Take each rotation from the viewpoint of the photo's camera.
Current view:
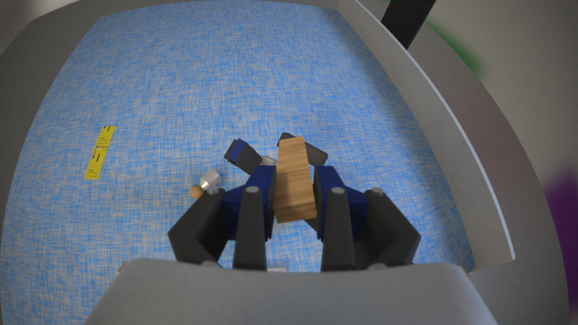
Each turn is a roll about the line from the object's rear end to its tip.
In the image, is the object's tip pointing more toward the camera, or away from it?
away
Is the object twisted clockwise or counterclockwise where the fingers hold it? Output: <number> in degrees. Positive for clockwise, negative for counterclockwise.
-11
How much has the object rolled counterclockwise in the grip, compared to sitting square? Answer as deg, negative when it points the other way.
11
